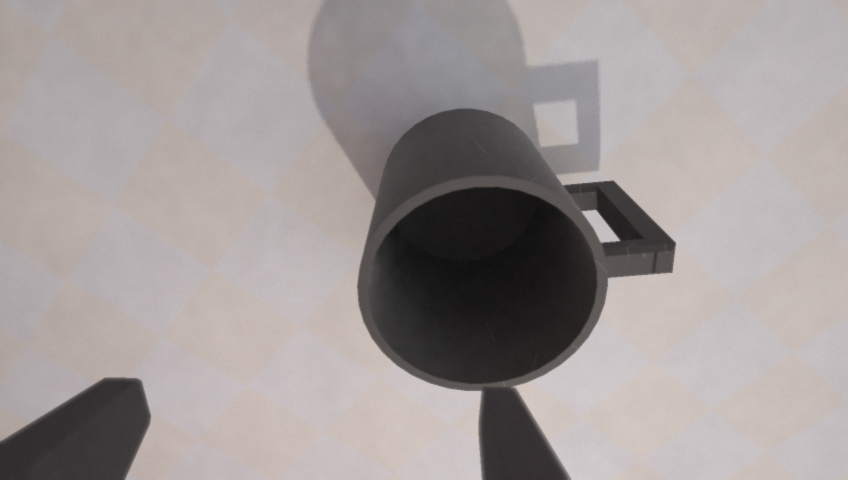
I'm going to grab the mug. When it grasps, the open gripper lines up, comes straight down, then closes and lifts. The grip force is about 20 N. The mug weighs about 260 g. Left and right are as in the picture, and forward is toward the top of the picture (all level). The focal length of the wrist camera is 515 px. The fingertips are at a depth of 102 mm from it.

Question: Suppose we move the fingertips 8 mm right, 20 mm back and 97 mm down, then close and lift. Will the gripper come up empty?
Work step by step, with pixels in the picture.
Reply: Open fingertips: (304, 258) and (475, 263)
Their height above the table: 73 mm
Way in: clear.
The fingers overlap it by 28 mm from their tips.
Width at the pads: 6 mm
Once gripped, the pads press on it about 5° from head-on.
Weight: about 260 g
Center of mass: (483, 224), 46 mm horizontally from the middle of where it's gripped
The pads can hold that.
Answer: No.

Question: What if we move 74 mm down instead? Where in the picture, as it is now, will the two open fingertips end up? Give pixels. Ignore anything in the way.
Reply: (257, 238) and (459, 244)

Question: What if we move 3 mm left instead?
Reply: (131, 398) and (465, 407)
